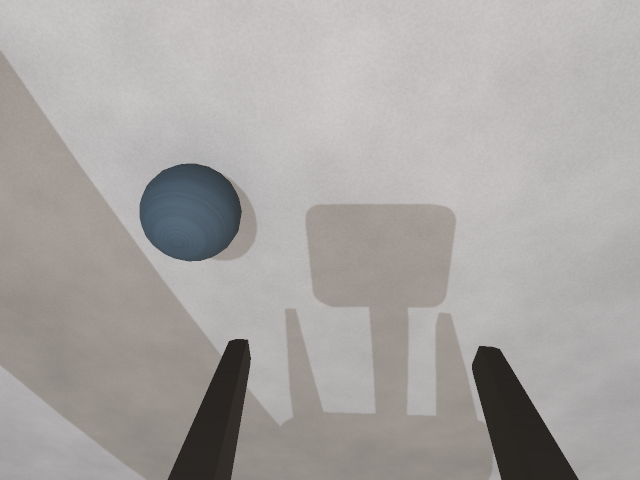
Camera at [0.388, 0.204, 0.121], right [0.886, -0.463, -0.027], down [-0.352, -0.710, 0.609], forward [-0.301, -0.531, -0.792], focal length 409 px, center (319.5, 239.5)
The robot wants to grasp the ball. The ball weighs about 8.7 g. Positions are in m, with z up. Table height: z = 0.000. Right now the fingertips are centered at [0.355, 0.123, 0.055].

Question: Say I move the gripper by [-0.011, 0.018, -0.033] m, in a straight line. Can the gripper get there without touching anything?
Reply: No
